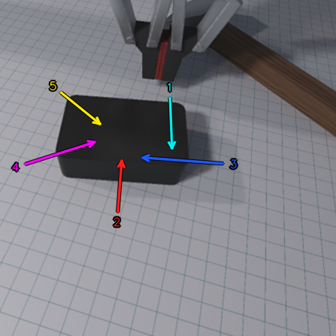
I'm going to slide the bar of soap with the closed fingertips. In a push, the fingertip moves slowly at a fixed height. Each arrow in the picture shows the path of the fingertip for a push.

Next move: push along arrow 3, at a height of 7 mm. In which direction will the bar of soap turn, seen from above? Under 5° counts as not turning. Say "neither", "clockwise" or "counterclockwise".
clockwise
